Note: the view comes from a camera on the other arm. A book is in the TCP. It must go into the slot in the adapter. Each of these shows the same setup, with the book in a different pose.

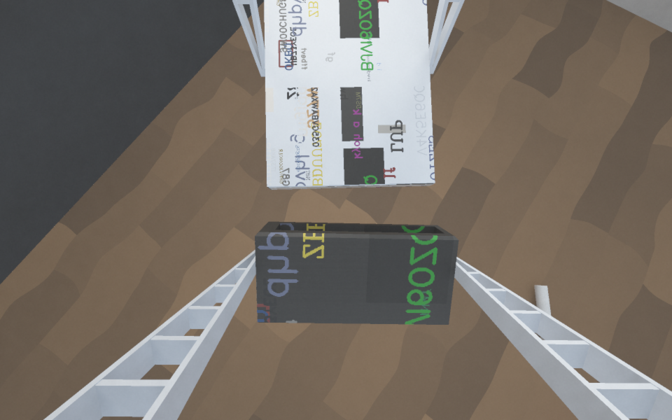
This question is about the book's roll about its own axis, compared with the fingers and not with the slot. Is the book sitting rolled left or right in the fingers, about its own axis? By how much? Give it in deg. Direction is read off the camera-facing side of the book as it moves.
1° right

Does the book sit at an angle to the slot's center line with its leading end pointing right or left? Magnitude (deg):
4° right

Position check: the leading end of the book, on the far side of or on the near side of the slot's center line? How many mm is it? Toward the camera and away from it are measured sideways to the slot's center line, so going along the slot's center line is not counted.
6.2 mm to the near side

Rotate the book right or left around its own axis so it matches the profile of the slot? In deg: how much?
1° left

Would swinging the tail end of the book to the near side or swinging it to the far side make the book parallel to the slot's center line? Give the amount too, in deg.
14° to the near side

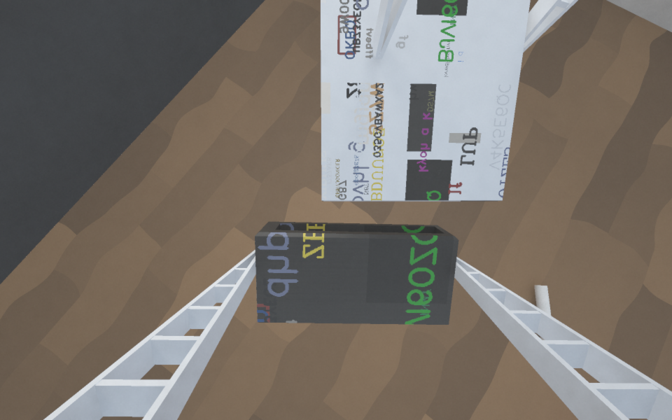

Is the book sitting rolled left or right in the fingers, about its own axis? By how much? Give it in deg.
17° left

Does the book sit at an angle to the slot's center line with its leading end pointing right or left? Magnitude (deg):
1° right

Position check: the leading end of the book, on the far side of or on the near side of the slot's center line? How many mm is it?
12.0 mm to the near side

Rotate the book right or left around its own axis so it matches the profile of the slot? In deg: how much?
1° left

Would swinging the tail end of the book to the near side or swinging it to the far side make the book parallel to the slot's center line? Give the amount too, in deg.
2° to the far side

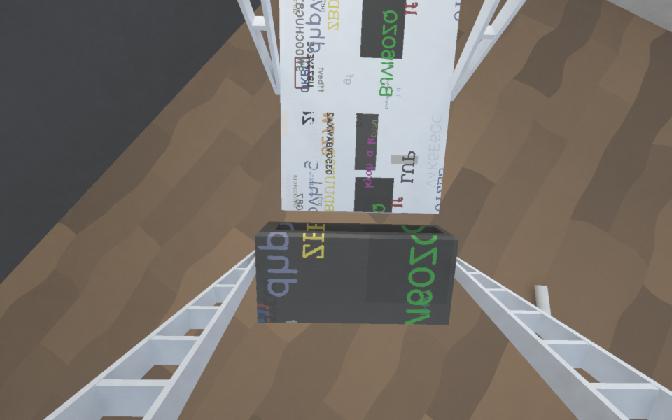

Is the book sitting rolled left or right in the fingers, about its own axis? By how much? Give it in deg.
0°

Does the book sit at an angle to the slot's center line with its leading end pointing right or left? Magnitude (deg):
0°

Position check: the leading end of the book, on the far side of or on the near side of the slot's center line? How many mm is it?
0.0 mm

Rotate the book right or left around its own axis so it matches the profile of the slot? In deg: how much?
0°

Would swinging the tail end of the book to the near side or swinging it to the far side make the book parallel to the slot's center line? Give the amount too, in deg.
0°

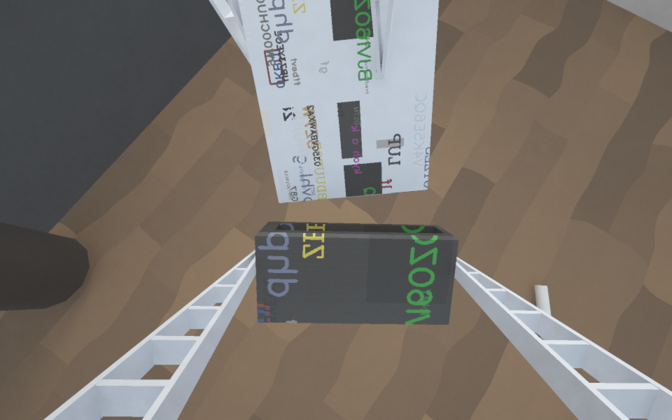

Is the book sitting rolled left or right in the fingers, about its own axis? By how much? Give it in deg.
20° right

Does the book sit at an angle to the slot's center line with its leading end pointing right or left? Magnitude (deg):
6° right

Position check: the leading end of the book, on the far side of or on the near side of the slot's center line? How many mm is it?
8.0 mm to the far side

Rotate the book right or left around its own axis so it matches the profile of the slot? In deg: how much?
1° right

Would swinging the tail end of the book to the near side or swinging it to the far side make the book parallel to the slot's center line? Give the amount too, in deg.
15° to the far side

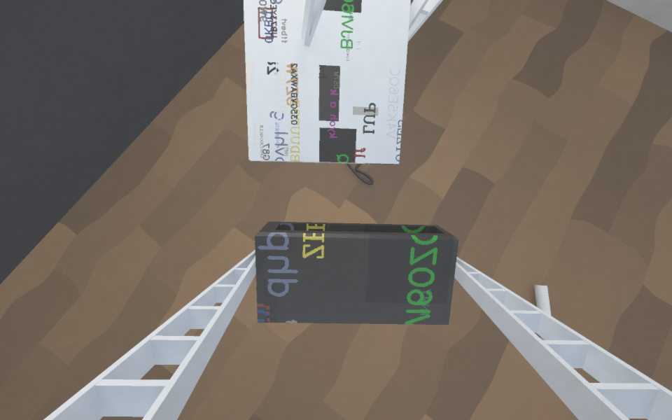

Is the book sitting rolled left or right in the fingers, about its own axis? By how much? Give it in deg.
26° left

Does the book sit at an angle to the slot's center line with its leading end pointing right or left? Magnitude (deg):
0°

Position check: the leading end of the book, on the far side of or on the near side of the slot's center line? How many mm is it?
9.9 mm to the far side

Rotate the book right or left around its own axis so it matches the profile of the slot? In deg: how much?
4° left

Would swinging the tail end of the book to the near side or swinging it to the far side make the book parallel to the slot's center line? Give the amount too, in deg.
0°

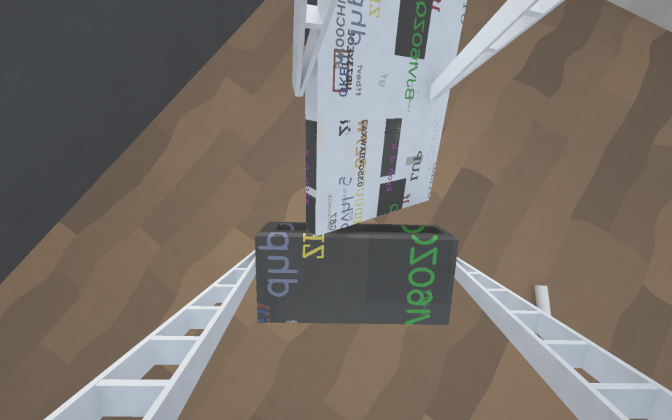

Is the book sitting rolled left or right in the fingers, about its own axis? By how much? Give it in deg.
12° right

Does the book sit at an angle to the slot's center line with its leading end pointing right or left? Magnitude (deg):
2° left

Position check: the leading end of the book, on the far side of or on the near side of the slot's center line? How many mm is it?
1.6 mm to the far side

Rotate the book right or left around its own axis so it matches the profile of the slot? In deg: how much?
36° left

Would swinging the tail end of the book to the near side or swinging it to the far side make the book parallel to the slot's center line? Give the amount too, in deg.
13° to the far side

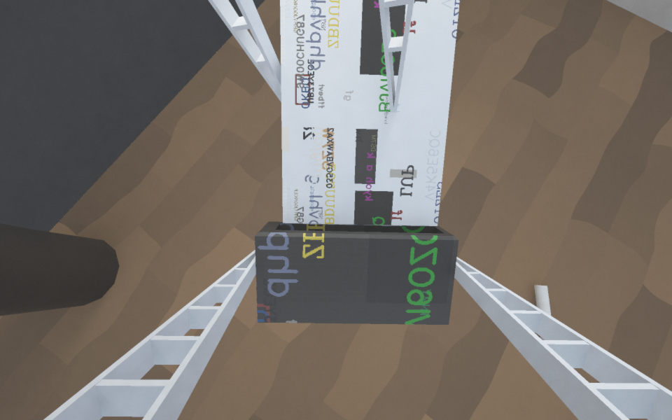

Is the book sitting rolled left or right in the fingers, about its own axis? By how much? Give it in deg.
21° right

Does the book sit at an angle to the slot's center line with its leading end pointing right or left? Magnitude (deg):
0°

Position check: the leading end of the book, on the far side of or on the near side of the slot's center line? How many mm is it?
0.9 mm to the far side

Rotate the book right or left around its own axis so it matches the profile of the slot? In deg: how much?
0°

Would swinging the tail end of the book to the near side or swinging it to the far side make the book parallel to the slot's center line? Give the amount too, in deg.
0°

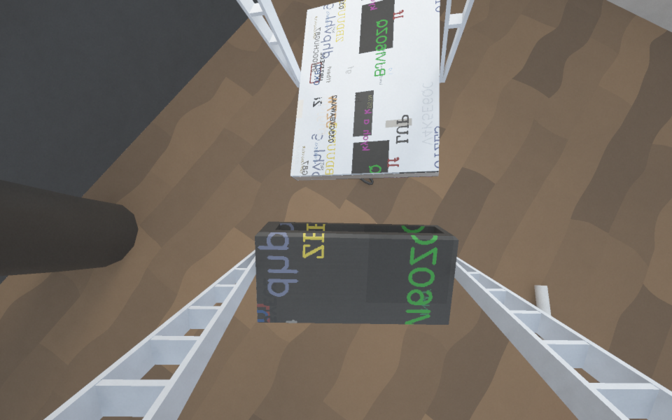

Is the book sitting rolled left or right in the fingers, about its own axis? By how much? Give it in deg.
1° left

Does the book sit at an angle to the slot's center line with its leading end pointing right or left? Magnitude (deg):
1° left

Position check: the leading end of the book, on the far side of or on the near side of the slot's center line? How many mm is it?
7.4 mm to the far side

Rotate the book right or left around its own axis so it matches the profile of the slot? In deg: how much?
21° right

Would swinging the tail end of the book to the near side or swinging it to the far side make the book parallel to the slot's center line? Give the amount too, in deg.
21° to the near side
